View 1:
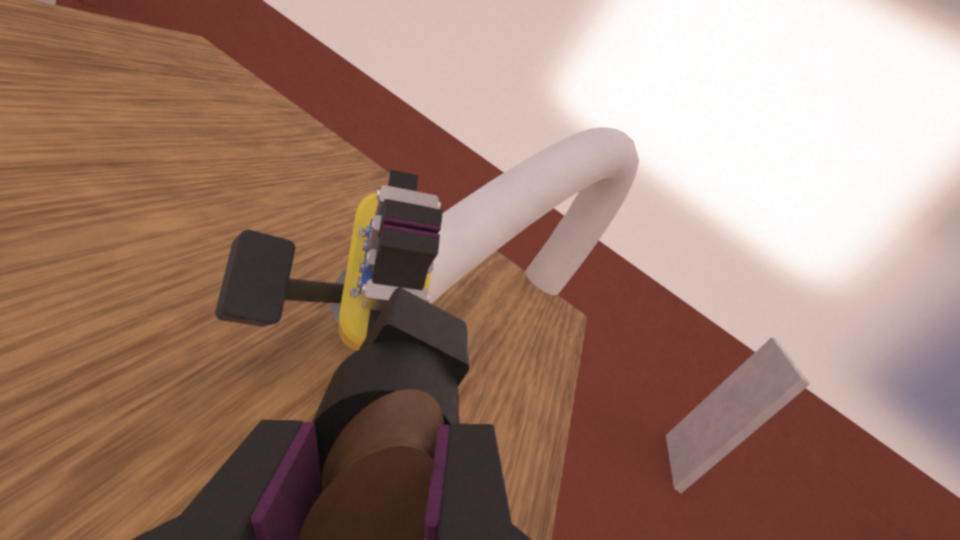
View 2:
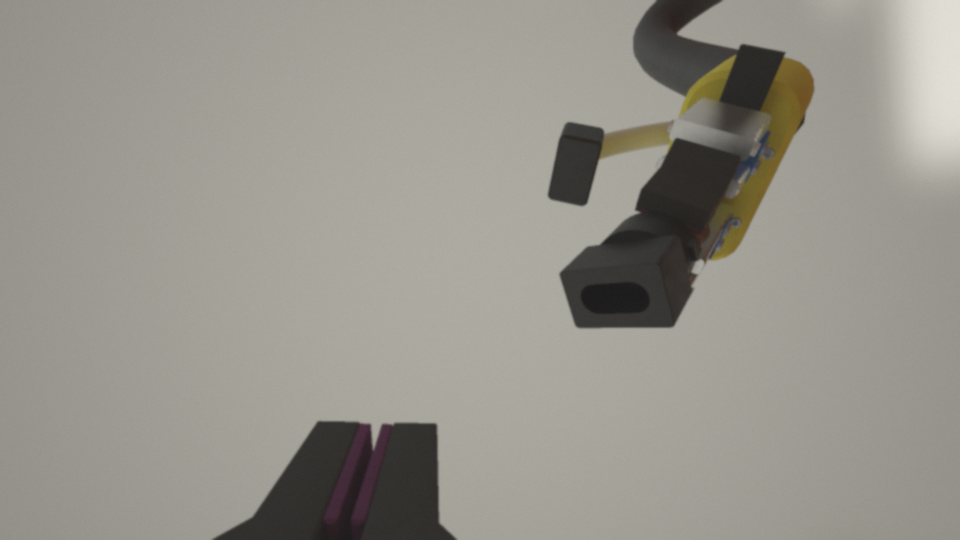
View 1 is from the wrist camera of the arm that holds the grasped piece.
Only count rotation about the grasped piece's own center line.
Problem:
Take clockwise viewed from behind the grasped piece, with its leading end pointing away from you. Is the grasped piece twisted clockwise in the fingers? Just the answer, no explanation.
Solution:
yes
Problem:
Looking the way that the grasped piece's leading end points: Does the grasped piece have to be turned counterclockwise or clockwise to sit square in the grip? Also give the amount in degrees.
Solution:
counterclockwise, 31.0°
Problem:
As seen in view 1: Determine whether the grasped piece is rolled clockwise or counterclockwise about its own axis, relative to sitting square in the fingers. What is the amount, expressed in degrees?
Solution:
clockwise, 31.0°
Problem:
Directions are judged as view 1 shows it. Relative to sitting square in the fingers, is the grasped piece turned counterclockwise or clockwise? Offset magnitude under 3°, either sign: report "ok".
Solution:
clockwise
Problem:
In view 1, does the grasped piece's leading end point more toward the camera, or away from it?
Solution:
away
